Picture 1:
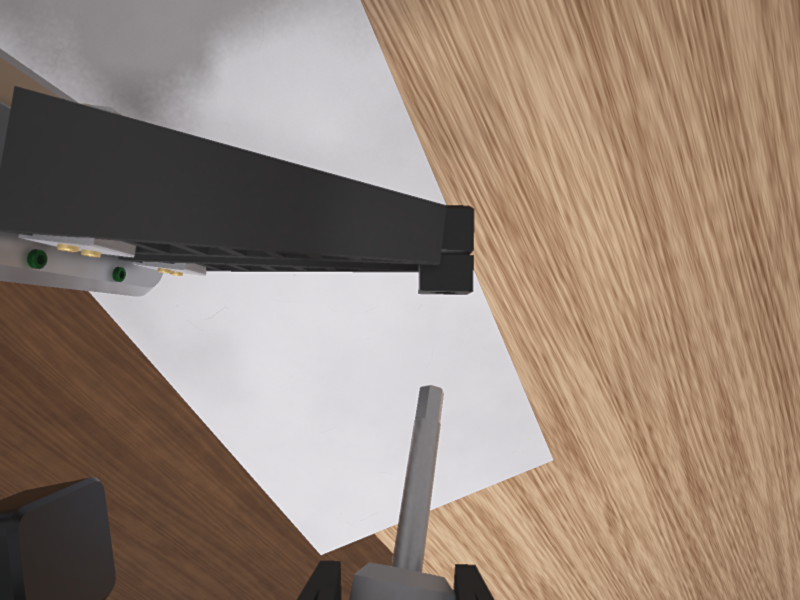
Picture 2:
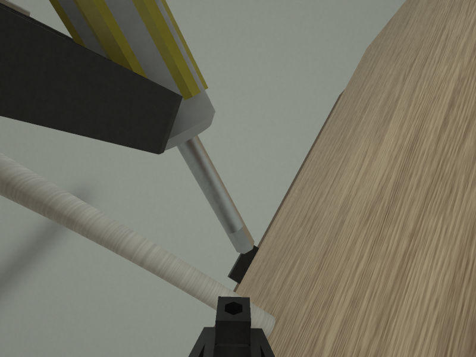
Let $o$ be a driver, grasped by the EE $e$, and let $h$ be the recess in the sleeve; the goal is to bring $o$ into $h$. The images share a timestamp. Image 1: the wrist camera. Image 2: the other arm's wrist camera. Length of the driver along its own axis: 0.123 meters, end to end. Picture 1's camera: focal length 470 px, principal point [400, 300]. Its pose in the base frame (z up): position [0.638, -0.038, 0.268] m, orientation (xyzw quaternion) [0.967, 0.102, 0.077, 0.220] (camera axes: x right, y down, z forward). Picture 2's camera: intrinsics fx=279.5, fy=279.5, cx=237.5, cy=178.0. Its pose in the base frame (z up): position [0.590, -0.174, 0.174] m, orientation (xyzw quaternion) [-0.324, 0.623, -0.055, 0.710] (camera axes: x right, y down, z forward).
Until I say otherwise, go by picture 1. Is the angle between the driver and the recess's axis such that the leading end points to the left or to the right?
Right
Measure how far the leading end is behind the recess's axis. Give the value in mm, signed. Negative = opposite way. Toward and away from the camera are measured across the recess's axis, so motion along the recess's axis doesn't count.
+3.8
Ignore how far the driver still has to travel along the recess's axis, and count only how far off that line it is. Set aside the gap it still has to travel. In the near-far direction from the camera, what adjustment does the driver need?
Move it nearer the camera.
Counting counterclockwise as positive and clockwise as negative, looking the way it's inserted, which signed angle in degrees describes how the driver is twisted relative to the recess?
-15.6°
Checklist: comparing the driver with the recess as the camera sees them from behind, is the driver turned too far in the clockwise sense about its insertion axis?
Yes
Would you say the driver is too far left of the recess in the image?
Yes
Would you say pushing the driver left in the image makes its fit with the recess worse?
Yes
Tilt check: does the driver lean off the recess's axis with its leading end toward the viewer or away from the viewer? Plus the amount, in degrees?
Away, 27.8 degrees
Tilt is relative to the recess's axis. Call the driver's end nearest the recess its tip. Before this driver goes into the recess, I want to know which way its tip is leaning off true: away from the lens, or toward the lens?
Away from the lens
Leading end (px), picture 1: [432, 388]
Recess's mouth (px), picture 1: [444, 293]
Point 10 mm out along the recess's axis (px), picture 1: [443, 328]
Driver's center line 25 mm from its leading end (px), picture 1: [419, 478]
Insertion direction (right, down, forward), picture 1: [0.02, -1.00, 0.06]
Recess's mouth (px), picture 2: [233, 308]
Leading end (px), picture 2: [246, 247]
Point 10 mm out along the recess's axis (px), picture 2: [234, 285]
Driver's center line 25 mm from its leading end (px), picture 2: [215, 192]
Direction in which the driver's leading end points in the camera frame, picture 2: [0.43, 0.84, 0.33]
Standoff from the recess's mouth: 27.6 mm
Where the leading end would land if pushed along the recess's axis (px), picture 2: [243, 313]
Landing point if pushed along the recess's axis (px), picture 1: [433, 293]
